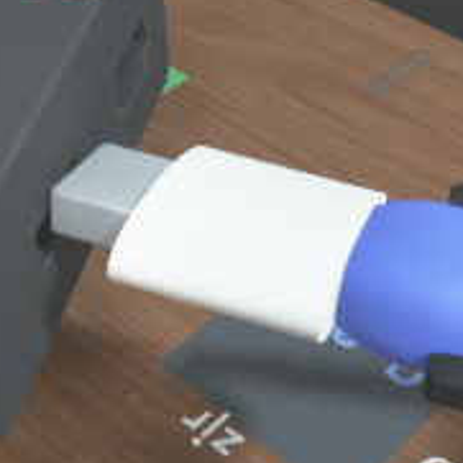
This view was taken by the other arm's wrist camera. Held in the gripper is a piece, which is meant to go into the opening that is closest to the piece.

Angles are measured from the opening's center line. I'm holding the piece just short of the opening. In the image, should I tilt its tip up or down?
Down
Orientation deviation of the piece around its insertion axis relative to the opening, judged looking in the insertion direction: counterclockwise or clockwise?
clockwise
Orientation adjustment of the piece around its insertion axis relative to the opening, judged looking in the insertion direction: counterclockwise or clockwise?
counterclockwise
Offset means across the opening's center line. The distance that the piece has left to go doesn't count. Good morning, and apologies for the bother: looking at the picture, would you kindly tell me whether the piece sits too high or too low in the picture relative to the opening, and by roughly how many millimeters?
Too high, by 5.3 mm
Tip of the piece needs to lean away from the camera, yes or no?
No
